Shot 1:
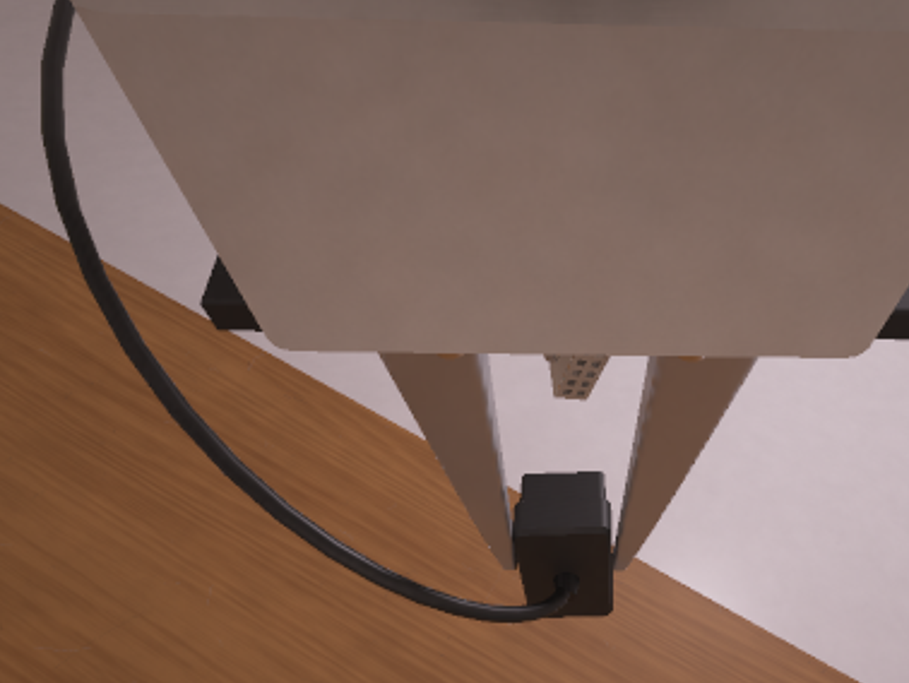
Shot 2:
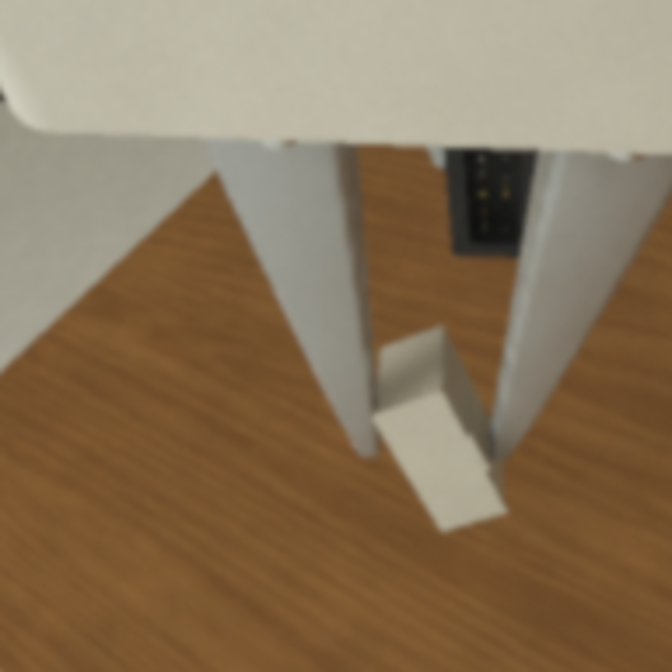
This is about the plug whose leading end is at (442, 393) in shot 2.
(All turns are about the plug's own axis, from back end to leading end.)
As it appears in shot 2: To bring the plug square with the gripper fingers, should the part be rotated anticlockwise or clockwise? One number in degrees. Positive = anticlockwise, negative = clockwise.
-25.5
